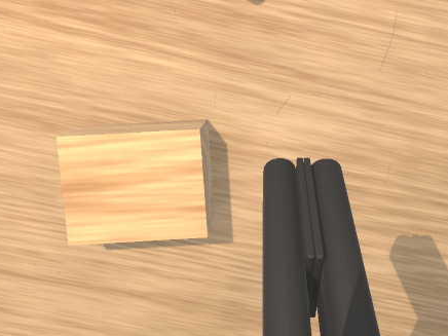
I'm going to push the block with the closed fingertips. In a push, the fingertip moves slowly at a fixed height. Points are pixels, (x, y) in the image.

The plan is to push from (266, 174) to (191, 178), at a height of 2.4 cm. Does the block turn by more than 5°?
No
